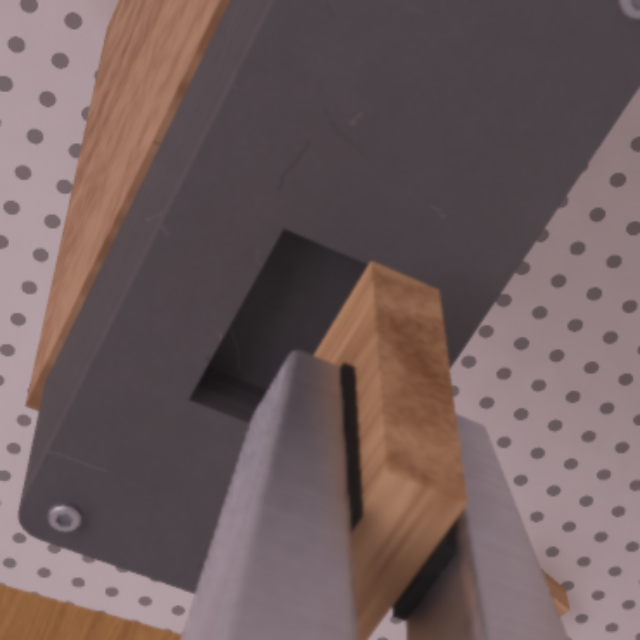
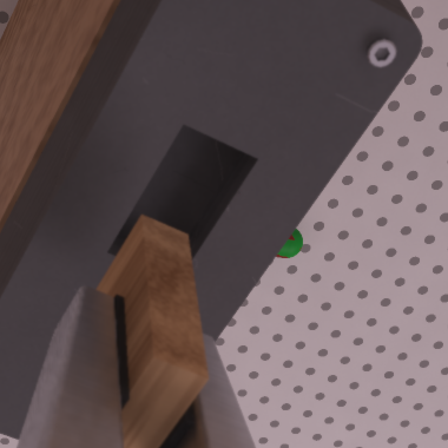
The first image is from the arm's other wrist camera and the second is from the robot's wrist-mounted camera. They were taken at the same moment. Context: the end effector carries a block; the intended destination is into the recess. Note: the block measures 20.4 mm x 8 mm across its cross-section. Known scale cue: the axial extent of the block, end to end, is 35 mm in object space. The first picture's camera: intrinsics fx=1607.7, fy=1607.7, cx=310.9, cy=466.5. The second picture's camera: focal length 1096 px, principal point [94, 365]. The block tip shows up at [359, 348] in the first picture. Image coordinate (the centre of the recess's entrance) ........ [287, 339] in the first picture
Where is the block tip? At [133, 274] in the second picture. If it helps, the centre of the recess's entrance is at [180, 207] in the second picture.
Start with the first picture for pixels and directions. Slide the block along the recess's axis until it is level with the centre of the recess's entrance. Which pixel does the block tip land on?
[356, 295]
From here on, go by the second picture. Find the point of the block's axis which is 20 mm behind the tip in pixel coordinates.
[138, 353]
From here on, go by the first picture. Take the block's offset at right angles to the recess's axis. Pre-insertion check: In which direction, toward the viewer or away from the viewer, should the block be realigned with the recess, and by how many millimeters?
Away from the viewer, 5.7 mm
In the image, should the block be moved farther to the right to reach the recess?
No
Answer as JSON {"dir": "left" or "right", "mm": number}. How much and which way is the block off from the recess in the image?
{"dir": "right", "mm": 8.0}
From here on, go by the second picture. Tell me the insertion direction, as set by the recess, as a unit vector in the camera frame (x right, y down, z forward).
[-0.01, -0.63, 0.78]
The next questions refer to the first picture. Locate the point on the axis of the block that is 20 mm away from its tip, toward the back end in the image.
[366, 464]
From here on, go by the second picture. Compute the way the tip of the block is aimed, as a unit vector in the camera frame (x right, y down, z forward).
[-0.01, -0.63, 0.78]
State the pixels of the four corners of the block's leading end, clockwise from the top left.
[141, 214], [188, 234], [125, 330], [81, 312]
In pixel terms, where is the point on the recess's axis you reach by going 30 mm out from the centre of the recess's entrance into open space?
[195, 317]
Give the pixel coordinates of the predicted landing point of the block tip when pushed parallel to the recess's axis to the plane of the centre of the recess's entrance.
[131, 238]
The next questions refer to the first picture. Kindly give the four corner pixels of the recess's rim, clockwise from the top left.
[283, 228], [392, 274], [290, 439], [188, 399]
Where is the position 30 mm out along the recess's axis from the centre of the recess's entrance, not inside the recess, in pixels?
[286, 507]
